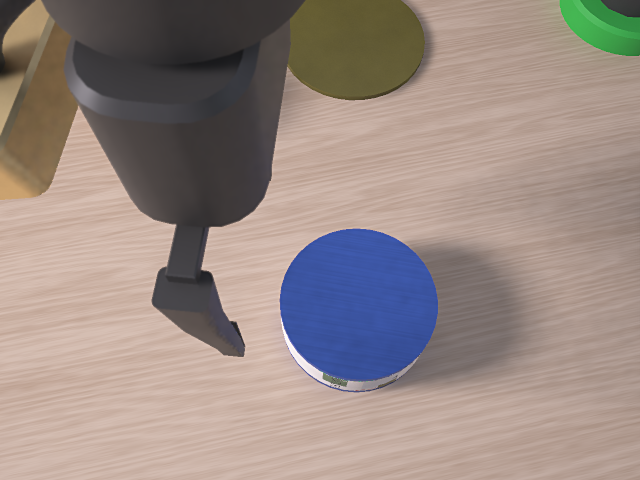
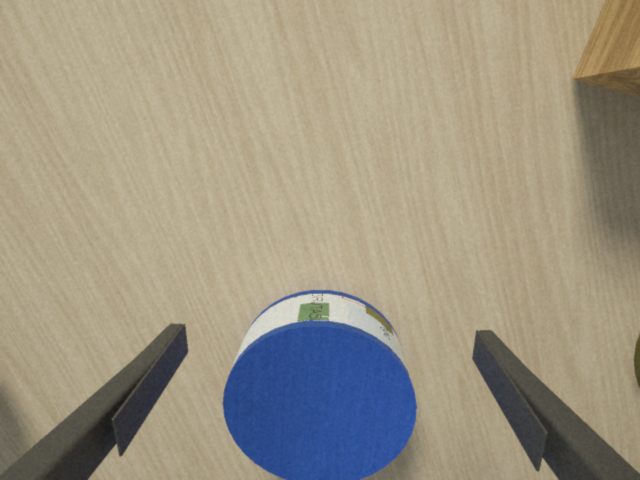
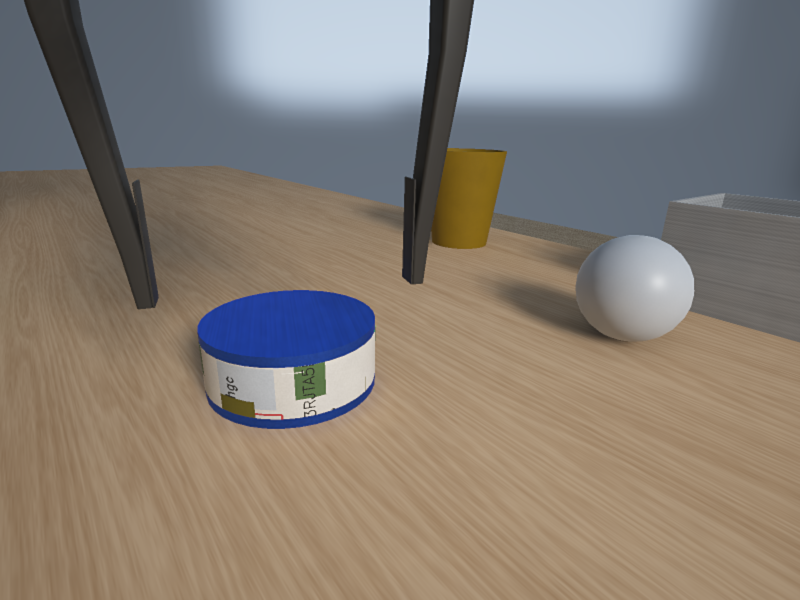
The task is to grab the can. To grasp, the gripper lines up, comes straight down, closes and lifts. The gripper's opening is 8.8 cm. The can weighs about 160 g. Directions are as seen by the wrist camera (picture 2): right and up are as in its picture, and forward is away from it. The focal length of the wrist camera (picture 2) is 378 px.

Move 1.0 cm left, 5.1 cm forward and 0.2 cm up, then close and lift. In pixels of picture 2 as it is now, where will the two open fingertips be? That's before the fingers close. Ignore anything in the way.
[205, 303] and [403, 306]

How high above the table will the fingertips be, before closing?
1.9 cm

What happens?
A finger catches its edge, and pushes it aside.

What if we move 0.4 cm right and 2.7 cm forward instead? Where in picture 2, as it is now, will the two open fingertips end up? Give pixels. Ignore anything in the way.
[221, 319] and [454, 324]

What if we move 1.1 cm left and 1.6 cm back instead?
[125, 352] and [455, 361]
